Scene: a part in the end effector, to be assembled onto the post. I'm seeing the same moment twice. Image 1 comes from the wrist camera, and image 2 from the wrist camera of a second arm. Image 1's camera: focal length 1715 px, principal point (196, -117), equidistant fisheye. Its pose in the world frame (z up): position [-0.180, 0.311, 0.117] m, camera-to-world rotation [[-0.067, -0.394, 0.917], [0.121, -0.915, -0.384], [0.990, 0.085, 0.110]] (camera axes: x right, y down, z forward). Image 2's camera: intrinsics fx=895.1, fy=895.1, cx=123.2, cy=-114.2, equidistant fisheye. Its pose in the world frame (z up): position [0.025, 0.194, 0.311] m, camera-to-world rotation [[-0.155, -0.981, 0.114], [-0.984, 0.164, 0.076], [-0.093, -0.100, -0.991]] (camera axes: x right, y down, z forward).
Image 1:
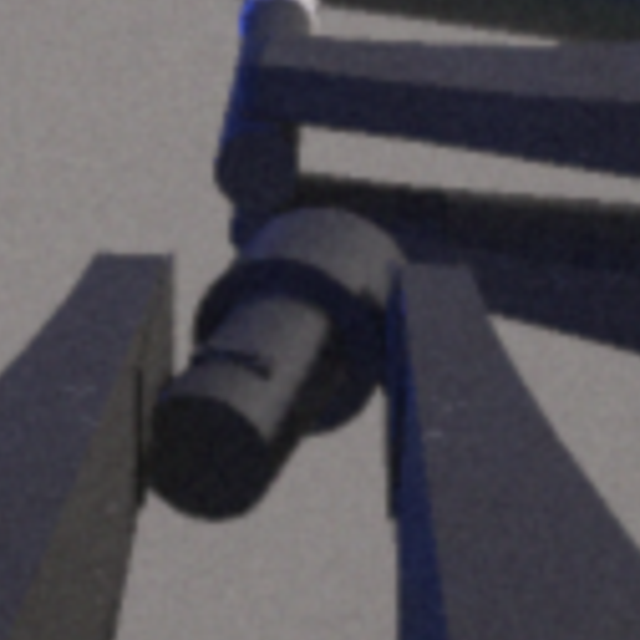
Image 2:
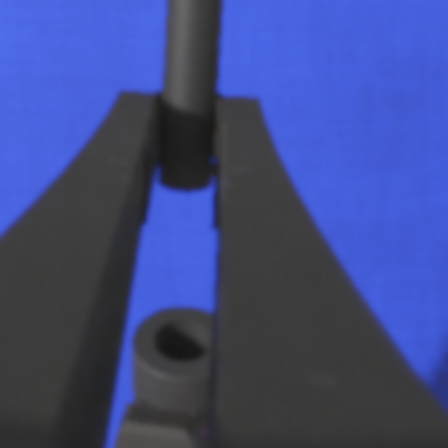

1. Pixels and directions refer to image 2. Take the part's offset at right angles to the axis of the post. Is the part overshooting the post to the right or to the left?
right

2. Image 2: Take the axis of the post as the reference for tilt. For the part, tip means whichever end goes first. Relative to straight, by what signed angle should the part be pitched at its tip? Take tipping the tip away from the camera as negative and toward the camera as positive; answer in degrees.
-15°

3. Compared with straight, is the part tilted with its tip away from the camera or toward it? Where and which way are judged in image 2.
It's tilted with its tip toward the camera.

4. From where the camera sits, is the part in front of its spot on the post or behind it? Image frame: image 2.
in front

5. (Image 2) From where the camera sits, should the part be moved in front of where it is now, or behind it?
behind
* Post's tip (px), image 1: (255, 171)
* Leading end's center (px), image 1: (326, 294)
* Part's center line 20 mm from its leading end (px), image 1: (266, 375)
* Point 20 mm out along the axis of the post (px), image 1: (246, 234)
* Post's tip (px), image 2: (184, 181)
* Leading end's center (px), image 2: (182, 340)
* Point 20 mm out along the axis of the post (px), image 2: (178, 276)
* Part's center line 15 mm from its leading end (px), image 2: (180, 388)
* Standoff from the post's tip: 29 mm
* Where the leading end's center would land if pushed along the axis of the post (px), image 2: (192, 202)
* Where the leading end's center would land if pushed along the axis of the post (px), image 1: (329, 194)
